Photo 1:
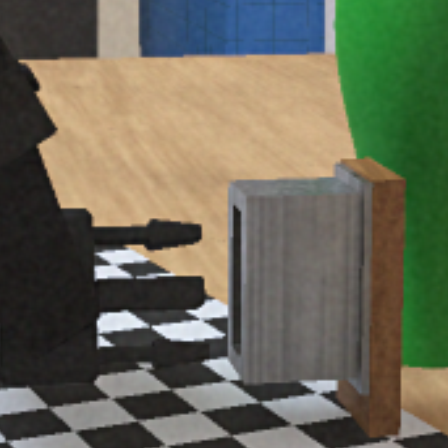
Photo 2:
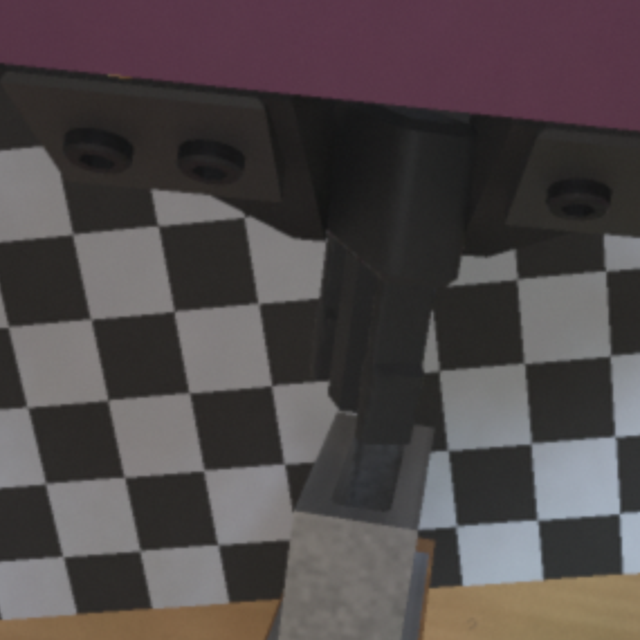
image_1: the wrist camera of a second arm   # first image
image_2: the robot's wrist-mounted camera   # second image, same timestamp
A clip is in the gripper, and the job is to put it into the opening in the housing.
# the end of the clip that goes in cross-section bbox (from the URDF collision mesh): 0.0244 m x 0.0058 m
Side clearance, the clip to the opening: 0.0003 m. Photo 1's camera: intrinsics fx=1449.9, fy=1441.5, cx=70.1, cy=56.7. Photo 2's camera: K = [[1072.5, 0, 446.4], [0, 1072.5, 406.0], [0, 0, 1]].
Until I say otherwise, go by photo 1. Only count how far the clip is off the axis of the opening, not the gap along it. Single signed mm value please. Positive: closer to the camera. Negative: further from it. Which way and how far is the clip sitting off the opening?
2.4
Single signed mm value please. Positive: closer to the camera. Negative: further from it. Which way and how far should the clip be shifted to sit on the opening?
-2.4
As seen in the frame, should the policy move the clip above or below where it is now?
Above
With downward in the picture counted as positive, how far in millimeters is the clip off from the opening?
+1.8 mm
